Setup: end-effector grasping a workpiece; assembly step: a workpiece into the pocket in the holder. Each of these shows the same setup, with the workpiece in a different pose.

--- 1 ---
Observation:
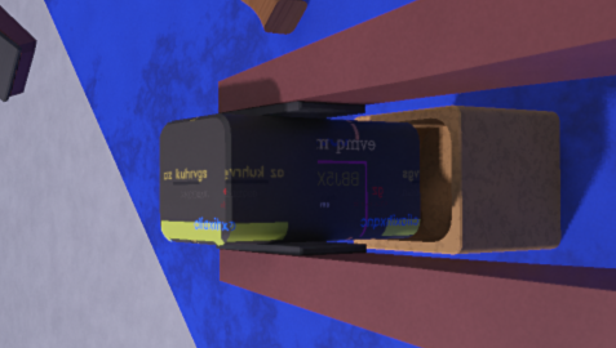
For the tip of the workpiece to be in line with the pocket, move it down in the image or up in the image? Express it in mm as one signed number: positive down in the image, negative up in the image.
0.0

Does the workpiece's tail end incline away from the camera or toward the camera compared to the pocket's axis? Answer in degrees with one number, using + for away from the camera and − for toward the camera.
0

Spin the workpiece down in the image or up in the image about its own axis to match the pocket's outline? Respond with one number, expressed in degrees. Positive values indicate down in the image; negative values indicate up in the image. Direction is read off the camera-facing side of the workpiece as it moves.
0
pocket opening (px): (401,181)
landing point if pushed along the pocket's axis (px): (401,181)
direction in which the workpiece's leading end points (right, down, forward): [0.89, 0.00, 0.46]
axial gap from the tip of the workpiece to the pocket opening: 7.9 mm

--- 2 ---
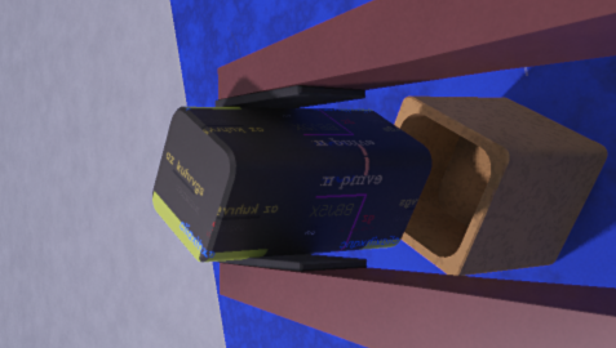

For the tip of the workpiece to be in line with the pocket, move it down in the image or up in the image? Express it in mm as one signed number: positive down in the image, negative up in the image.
+2.3

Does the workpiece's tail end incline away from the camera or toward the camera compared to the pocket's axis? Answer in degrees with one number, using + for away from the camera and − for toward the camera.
+1

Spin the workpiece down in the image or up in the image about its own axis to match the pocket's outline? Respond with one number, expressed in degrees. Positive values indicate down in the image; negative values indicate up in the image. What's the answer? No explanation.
-2
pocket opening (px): (429,184)
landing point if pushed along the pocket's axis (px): (425,175)
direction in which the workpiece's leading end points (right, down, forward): [0.90, -0.03, 0.43]
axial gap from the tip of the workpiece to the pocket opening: 14.8 mm

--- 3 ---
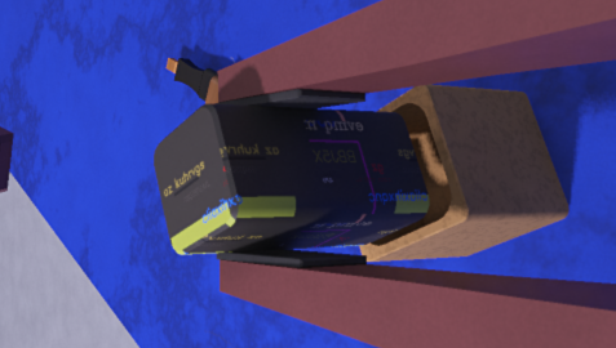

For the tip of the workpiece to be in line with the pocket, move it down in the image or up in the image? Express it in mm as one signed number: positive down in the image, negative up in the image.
-1.0

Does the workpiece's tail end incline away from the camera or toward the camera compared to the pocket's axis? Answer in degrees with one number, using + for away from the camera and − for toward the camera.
0

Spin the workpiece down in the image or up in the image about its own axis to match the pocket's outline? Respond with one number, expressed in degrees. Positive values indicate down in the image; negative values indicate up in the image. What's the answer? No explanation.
0
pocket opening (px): (392,176)
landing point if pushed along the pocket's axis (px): (392,180)
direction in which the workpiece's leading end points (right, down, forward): [0.89, -0.01, 0.45]
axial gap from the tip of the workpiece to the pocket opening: 4.5 mm

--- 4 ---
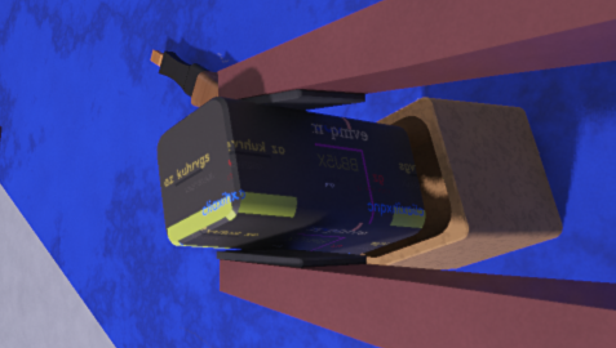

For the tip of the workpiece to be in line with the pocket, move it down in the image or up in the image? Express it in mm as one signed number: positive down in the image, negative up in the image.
-1.0

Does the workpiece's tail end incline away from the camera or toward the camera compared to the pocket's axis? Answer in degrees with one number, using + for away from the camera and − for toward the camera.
+1

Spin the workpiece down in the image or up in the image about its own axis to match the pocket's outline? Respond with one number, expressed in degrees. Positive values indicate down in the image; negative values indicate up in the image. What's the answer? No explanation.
0
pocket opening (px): (390,188)
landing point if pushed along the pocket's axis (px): (382,192)
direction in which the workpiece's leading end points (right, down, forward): [0.87, 0.08, 0.48]
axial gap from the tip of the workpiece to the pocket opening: 2.2 mm

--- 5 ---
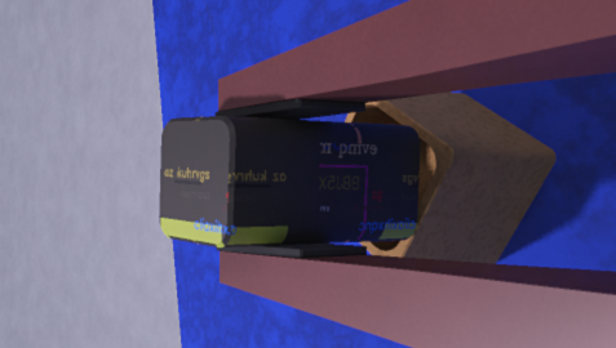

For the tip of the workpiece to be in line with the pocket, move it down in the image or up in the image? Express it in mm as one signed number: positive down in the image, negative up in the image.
-1.1

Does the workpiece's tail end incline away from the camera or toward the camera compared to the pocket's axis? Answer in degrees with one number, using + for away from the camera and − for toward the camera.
-1

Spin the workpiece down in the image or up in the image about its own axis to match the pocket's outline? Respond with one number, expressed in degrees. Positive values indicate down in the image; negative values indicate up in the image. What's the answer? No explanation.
+30
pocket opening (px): (376,176)
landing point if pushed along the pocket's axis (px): (382,181)
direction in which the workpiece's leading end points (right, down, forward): [0.88, 0.00, 0.48]
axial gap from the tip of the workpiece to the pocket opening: 1.9 mm
